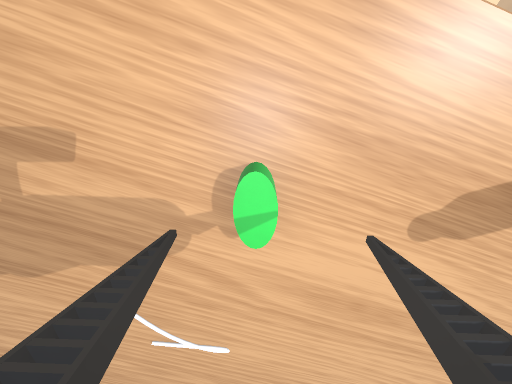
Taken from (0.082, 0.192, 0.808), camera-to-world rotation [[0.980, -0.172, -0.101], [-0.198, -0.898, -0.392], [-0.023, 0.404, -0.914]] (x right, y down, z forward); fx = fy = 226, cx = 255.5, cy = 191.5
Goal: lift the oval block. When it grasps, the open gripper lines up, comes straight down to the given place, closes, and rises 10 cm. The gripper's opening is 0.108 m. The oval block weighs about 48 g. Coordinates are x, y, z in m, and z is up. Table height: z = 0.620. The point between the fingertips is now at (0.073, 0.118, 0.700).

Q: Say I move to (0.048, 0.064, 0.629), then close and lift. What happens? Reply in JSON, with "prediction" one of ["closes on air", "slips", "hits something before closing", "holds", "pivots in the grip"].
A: {"prediction": "closes on air"}
